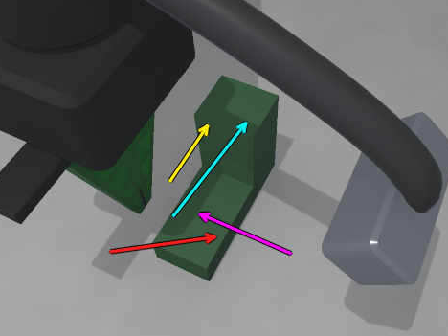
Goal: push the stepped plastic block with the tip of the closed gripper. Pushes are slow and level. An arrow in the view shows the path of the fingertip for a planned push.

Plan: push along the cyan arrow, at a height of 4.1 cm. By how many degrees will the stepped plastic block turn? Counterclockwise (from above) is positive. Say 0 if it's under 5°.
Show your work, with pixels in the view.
The push goes from (173, 215) to (245, 123).
In the view, it goes mostly up.
The center of mass is at (227, 169). Projected to the push's height, it's at (225, 149).
The push's line passes through the center of mass.
Pushing up, through the center of mass, slides it with almost no turn.
Answer: 0
